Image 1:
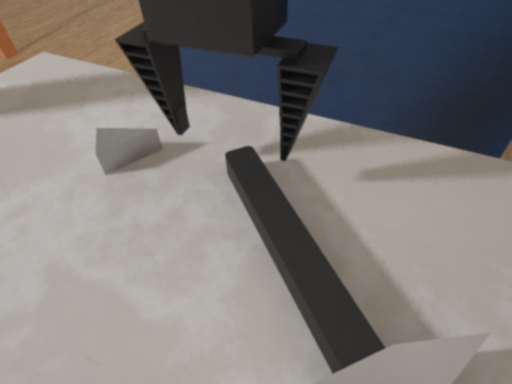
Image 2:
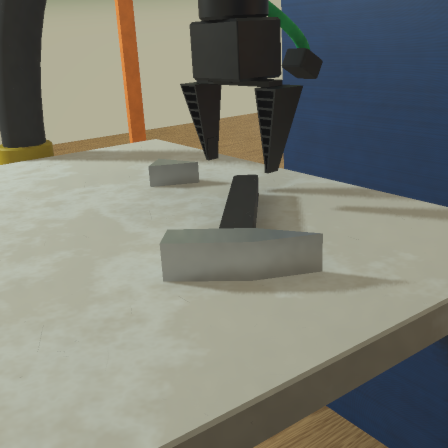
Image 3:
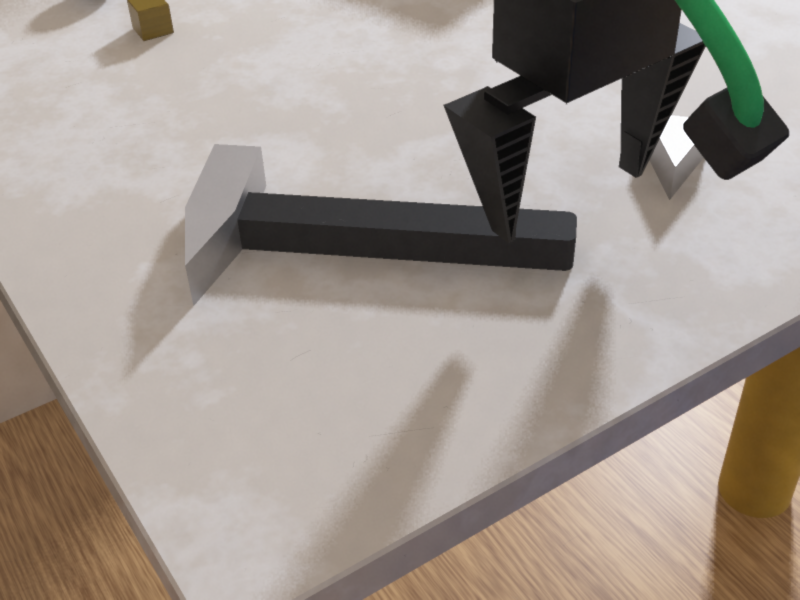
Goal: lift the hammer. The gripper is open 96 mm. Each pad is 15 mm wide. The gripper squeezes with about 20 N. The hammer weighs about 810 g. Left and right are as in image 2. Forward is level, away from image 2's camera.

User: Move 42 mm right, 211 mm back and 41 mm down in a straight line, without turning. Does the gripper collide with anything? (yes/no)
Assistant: yes
